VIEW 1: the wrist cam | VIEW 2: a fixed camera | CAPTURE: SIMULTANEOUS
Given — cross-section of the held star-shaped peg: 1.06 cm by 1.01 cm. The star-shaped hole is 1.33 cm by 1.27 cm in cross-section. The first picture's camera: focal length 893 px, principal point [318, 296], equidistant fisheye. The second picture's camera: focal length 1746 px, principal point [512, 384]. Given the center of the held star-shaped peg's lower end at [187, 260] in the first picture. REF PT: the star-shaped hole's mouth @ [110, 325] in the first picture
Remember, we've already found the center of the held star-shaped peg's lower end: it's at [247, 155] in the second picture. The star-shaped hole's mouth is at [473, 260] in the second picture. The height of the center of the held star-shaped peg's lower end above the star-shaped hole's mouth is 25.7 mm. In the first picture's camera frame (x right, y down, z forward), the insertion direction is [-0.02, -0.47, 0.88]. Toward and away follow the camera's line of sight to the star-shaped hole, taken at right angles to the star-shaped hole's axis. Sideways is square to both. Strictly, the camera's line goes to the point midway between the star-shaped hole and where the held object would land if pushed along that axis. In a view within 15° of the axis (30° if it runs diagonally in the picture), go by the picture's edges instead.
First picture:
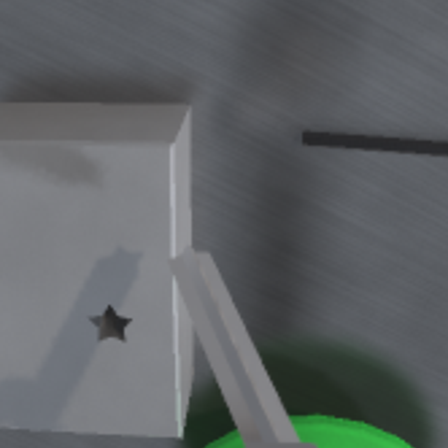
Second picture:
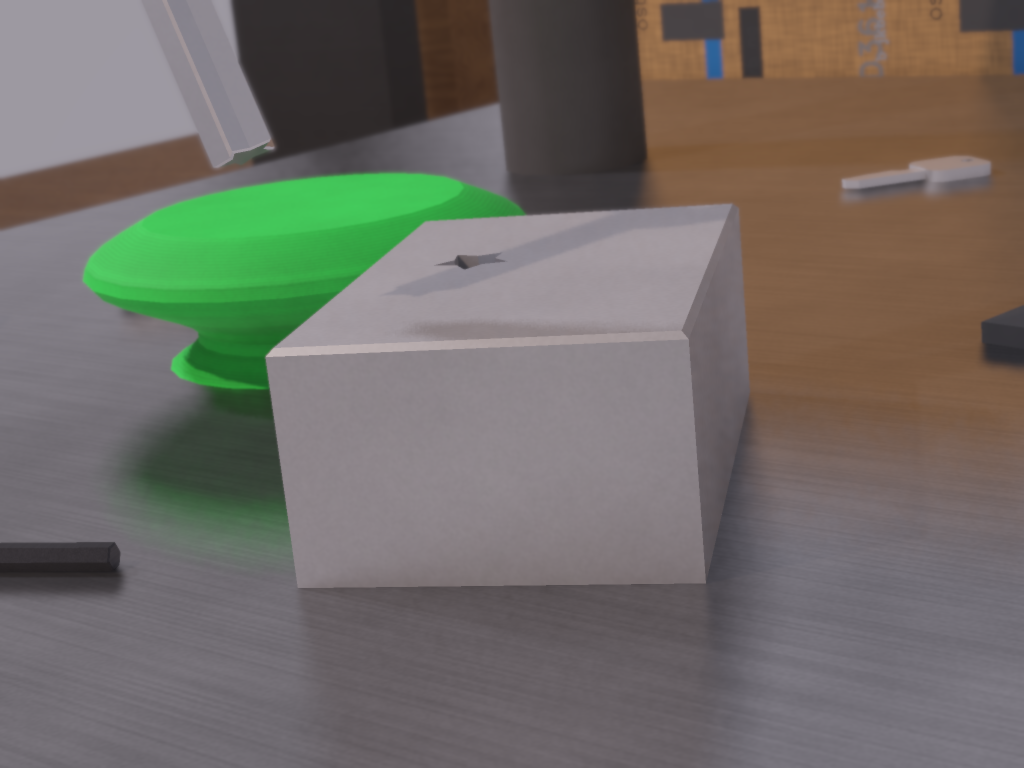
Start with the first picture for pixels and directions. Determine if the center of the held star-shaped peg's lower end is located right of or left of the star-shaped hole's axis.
Right
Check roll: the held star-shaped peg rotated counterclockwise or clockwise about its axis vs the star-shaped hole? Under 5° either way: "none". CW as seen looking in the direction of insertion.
none
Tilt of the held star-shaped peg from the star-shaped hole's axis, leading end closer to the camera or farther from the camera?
Closer
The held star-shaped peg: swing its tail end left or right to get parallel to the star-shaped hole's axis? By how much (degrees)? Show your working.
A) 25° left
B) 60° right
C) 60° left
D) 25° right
Leading end at [187, 260]
50 mm back along its center line: [254, 411]
If it were straight, that would be at [159, 372]
The difference has a component of 106.3 px right
At about 5.02 px/mm, that's 106.3 / 5.02 = 21.2 mm
Its tail end leans asin(21.2 / 50) = 25° that way, so its leading end points left
Answer: A
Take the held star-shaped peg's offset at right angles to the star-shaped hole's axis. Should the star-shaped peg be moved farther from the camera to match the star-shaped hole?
Yes
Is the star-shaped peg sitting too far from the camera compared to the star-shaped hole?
No
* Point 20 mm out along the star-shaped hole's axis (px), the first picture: [97, 362]
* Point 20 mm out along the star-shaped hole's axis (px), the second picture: [461, 146]
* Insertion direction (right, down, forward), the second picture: [0.10, 0.96, 0.27]
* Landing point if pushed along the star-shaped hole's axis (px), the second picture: [269, 316]
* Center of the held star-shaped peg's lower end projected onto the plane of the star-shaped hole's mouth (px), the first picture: [198, 219]
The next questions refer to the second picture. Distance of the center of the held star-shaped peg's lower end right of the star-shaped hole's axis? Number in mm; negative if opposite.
-34.6
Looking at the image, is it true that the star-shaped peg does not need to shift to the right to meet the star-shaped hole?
No
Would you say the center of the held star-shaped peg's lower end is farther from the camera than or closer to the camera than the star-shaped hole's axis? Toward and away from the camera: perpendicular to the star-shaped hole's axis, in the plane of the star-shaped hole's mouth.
Closer
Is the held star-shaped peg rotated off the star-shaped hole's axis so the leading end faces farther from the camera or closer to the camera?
Closer
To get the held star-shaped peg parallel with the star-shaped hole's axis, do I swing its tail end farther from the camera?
No
